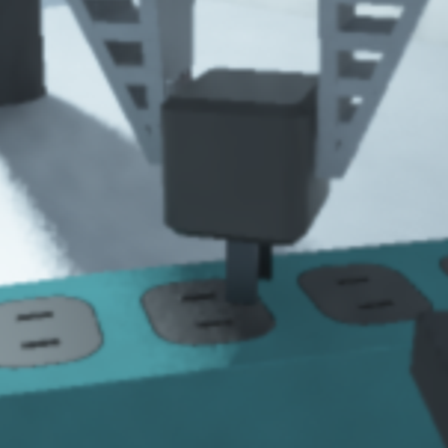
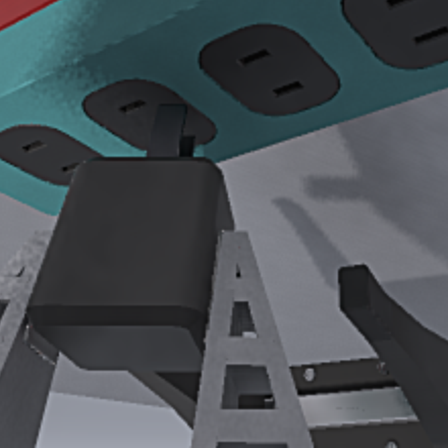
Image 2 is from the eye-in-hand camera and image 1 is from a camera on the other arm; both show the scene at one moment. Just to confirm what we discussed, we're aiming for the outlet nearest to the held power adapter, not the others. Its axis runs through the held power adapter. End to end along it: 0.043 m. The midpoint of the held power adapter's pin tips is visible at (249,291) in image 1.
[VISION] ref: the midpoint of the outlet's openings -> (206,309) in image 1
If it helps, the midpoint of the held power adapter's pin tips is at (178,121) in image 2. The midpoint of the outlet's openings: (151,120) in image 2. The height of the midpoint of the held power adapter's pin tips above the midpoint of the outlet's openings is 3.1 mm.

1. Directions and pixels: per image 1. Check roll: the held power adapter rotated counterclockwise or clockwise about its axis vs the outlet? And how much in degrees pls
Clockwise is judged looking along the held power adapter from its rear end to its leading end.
31° clockwise

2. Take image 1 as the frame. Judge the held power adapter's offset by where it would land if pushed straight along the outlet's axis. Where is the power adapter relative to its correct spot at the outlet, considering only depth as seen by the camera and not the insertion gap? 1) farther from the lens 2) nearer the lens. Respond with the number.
1

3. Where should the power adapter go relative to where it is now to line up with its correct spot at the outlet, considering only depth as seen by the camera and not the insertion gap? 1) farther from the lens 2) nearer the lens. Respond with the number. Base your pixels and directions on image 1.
2

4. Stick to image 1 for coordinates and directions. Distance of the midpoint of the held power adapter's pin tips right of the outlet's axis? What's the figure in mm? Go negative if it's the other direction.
8.9

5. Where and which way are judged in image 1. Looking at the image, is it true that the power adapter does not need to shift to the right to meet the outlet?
Yes
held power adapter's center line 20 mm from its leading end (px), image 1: (250,198)
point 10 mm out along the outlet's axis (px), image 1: (205,264)
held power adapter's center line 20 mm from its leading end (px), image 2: (159,209)
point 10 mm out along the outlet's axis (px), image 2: (141,159)
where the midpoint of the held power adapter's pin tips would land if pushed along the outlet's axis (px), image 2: (180,109)
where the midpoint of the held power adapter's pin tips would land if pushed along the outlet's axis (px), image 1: (249,304)
